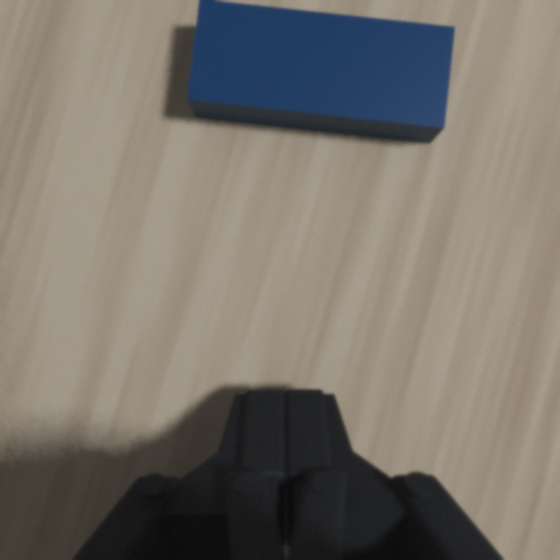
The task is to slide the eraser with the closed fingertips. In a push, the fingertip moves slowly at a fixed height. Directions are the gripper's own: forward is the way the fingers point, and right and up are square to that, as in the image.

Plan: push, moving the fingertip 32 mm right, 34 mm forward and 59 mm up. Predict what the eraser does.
It slides, and turns counterclockwise by about 25° (seen from above).

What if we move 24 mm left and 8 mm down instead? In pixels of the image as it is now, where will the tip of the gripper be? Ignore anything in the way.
(173, 453)
